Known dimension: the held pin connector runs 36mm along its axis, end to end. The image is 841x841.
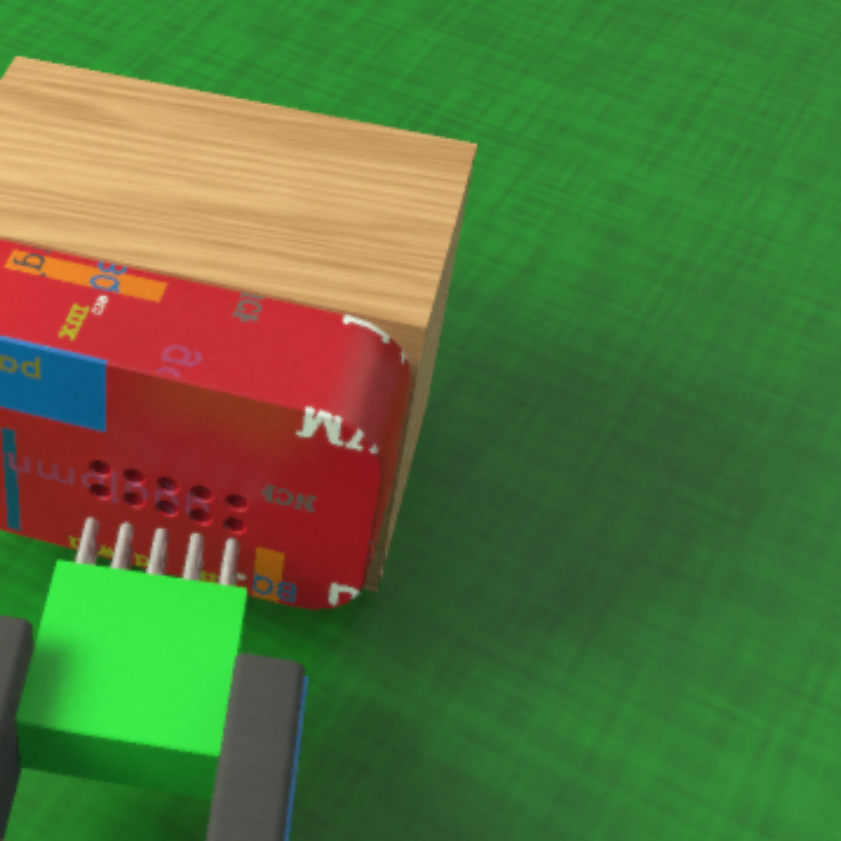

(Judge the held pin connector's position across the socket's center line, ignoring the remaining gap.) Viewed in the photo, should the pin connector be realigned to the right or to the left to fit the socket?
Left
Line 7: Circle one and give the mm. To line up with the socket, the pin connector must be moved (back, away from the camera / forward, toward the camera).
Forward, toward the camera, 4.3 mm
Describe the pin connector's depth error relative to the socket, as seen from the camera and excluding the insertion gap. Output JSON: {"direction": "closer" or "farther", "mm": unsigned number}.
{"direction": "farther", "mm": 4.3}
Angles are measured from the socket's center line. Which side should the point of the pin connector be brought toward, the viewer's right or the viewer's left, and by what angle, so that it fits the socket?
The viewer's right, 7°
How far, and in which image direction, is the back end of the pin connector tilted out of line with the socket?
7° to the right
